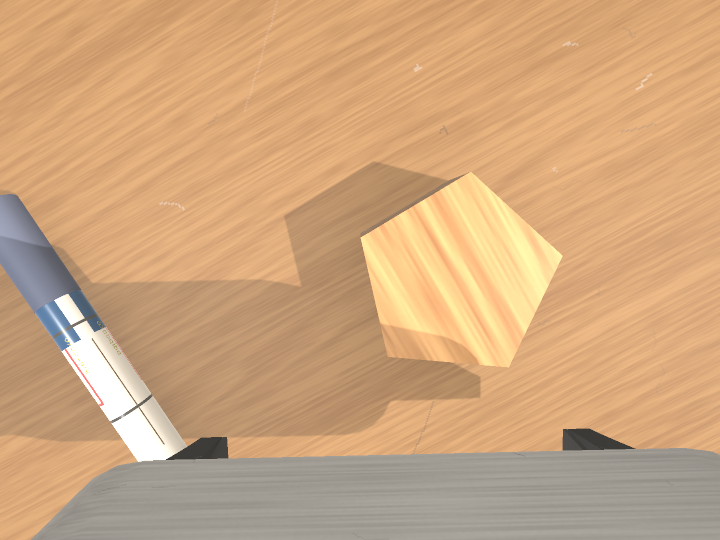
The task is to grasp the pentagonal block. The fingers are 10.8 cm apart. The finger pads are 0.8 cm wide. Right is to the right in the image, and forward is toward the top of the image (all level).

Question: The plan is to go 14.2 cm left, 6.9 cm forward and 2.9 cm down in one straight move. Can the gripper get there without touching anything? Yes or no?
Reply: No
